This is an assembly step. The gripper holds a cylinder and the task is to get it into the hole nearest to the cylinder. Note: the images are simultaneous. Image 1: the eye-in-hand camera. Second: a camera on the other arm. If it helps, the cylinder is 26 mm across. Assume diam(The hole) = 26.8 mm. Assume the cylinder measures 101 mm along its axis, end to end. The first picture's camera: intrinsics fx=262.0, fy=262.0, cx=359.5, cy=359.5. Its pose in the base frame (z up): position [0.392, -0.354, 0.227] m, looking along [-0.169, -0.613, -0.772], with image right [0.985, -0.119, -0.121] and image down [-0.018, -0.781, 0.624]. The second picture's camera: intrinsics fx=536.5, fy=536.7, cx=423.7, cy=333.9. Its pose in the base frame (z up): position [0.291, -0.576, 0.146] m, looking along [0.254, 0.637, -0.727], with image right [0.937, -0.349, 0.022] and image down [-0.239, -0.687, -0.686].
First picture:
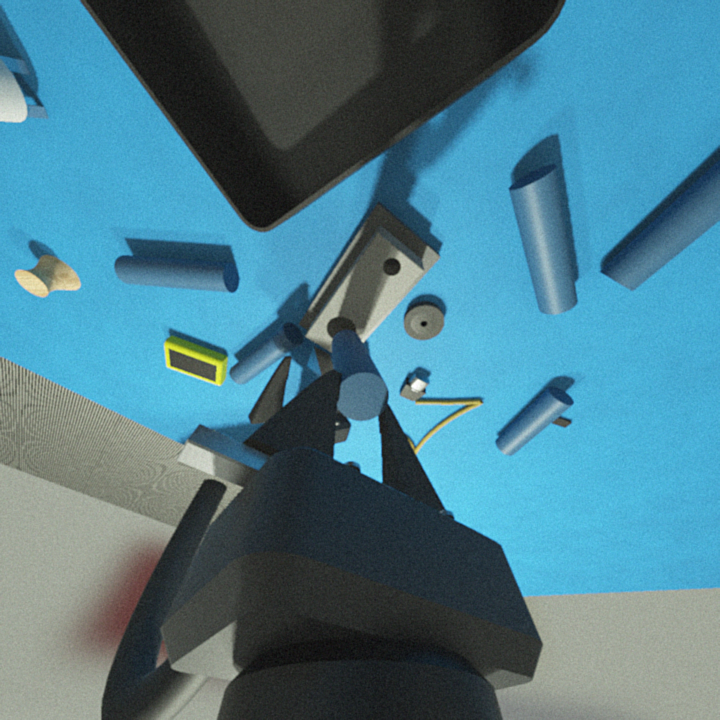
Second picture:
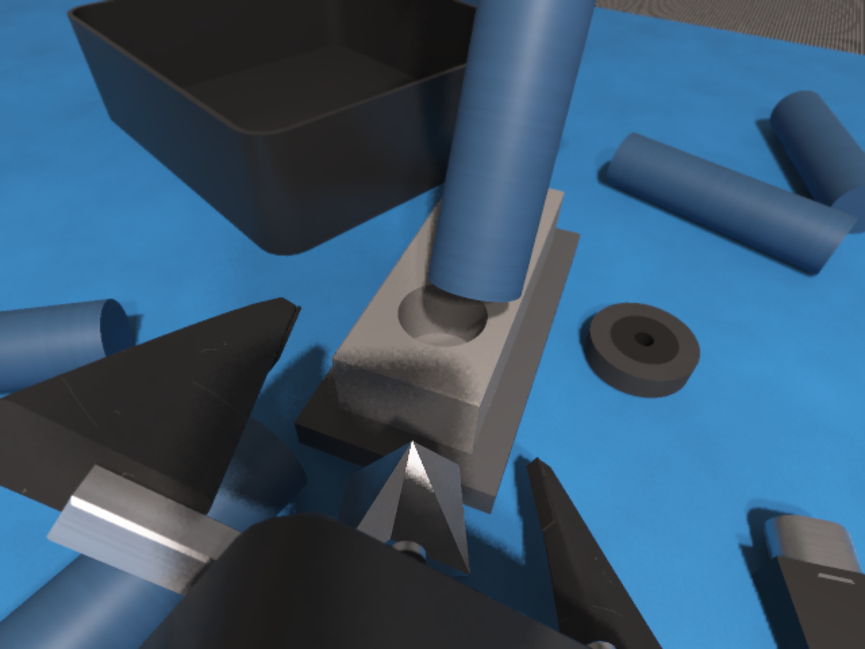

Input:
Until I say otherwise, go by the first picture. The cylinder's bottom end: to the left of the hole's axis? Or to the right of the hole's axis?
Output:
right
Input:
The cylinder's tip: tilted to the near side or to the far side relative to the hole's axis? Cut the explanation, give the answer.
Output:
far side
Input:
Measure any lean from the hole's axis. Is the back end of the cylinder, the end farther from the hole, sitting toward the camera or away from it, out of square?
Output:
Toward the camera
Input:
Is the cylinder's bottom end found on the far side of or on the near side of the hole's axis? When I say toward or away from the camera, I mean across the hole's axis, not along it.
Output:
far side
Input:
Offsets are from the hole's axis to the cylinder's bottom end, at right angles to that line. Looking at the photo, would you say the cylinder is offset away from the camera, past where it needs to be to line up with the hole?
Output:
Yes
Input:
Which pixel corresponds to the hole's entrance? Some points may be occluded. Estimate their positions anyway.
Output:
[341, 329]
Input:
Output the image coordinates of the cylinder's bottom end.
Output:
[346, 344]
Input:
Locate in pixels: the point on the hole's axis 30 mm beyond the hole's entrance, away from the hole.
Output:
[334, 350]
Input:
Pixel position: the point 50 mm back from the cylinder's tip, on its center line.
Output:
[352, 363]
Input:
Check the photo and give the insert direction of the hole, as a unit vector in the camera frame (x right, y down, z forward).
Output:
[0.12, -0.62, 0.77]
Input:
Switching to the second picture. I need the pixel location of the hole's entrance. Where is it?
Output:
[442, 313]
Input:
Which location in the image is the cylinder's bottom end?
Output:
[474, 284]
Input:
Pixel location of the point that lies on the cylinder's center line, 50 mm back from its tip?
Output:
[517, 86]
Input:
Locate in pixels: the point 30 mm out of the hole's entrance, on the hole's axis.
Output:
[448, 229]
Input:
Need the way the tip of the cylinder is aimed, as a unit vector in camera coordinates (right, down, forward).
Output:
[-0.17, 0.91, 0.38]
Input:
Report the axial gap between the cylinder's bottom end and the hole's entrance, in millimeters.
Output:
14.5 mm
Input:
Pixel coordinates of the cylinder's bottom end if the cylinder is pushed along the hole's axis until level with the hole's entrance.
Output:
[470, 321]
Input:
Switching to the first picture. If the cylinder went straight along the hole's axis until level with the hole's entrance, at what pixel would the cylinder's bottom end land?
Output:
[349, 335]
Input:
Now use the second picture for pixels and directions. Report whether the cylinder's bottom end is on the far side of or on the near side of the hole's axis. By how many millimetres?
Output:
near side, 2.5 mm
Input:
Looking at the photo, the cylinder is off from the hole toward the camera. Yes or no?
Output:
Yes
